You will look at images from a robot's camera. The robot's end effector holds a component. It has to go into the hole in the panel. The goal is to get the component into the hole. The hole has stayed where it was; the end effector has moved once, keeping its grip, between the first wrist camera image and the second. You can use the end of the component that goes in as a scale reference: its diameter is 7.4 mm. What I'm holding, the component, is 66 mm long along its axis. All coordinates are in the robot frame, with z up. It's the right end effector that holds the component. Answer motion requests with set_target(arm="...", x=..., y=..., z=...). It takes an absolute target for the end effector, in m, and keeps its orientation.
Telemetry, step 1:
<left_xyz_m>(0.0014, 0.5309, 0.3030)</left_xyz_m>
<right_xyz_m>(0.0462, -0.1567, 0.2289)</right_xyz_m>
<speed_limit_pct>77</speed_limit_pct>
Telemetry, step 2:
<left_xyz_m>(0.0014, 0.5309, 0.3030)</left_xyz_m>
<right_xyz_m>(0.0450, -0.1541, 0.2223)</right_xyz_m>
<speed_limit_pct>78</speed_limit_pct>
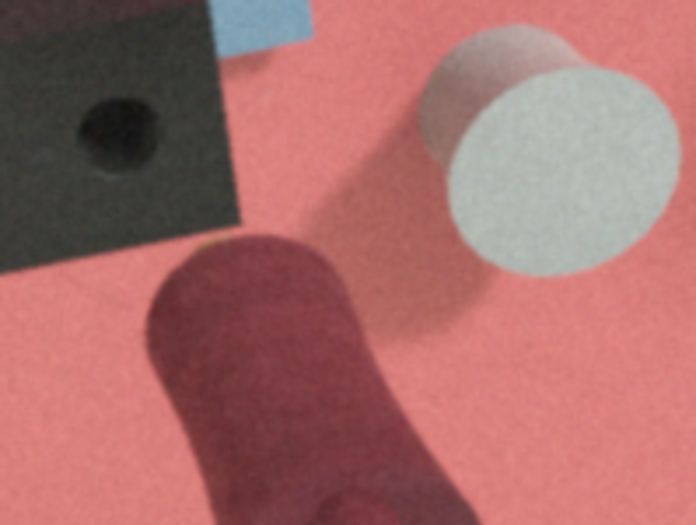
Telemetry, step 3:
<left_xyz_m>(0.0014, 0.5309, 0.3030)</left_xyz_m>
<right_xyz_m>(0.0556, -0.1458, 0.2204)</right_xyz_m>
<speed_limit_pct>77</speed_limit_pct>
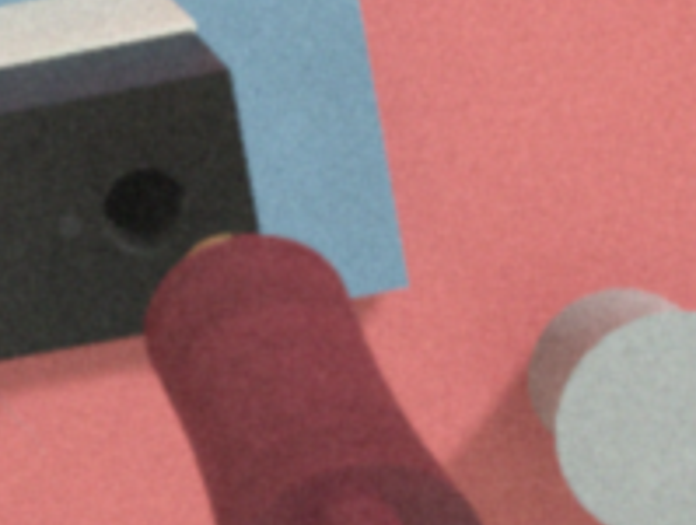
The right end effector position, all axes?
(0.0556, -0.1458, 0.2204)
